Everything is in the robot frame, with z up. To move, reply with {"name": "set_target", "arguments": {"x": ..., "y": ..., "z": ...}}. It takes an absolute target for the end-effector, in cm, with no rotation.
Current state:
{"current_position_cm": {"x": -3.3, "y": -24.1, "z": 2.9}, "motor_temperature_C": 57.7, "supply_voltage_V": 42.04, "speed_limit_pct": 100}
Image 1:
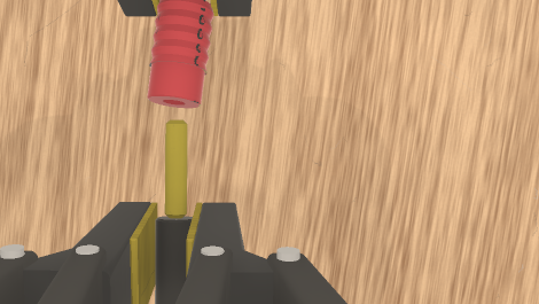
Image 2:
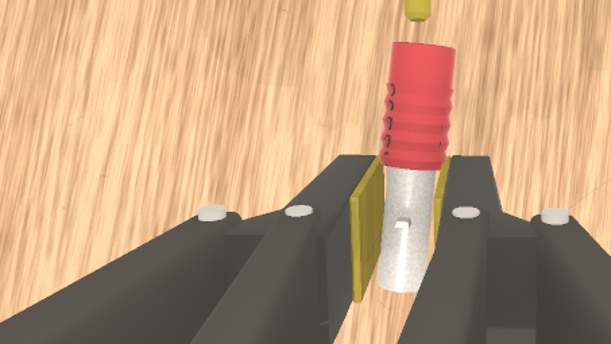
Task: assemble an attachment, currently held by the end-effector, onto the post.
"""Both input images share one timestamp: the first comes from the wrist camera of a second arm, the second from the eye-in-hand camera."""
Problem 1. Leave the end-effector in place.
{"name": "set_target", "arguments": {"x": -3.3, "y": -24.1, "z": 2.9}}
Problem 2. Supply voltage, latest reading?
42.04 V
